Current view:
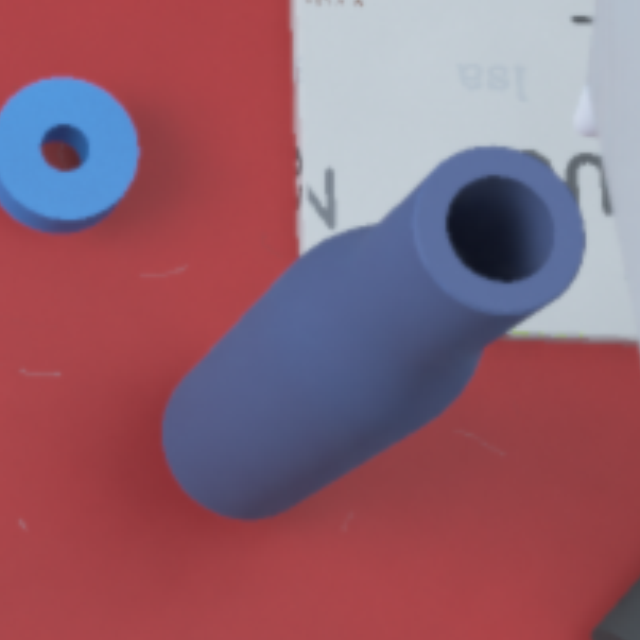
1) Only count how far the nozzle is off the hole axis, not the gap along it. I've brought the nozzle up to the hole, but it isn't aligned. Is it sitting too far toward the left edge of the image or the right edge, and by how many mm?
The left edge, 16.9 mm
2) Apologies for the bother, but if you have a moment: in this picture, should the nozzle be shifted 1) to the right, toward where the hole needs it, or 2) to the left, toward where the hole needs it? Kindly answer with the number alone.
1
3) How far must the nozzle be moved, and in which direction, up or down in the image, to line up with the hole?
10.7 mm up
